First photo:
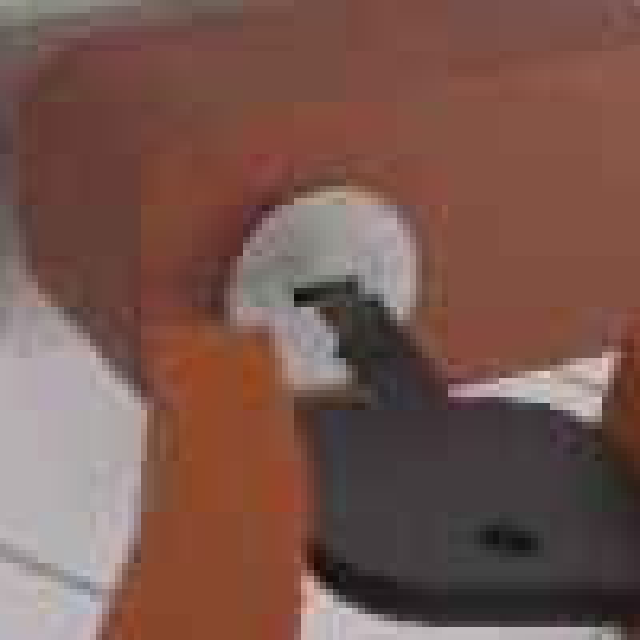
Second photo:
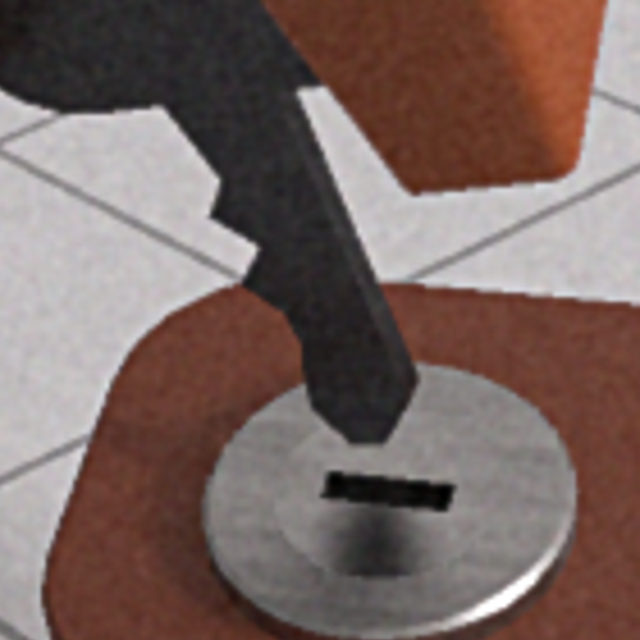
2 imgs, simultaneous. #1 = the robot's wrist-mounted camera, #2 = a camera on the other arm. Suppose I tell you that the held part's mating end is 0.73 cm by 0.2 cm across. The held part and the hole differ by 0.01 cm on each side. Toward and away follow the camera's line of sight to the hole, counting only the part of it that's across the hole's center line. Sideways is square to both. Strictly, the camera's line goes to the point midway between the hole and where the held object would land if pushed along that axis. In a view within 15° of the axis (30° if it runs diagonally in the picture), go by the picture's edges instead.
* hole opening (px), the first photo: (326,291)
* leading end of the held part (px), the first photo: (336,295)
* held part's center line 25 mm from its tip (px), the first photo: (413,415)
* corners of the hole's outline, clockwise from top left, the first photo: (292,288), (359,274), (359,294), (292,309)
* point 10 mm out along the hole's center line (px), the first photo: (381,331)
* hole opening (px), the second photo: (387,491)
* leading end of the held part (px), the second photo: (373,433)
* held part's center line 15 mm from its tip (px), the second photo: (282,229)
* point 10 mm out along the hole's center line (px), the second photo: (378,366)
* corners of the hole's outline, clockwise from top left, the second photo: (328,470), (456,484), (448,513), (319,499)
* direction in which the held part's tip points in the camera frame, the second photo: [0.39, 0.60, 0.70]
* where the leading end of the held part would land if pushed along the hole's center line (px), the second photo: (377,475)
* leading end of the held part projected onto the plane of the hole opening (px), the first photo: (318,282)

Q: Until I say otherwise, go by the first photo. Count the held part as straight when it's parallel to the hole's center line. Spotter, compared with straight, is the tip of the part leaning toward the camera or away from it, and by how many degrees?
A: Away from the camera, 13°

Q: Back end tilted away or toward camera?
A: toward

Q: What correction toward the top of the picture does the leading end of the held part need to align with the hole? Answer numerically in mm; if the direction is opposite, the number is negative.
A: -0.3

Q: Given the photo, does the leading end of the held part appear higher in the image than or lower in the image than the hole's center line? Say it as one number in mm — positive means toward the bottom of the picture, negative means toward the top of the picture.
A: -0.3

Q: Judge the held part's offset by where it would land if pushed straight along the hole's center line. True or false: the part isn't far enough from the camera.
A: True

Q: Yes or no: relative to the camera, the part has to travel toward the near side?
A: No

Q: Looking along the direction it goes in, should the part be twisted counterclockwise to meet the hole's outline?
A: Yes.

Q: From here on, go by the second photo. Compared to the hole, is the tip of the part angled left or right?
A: Right.
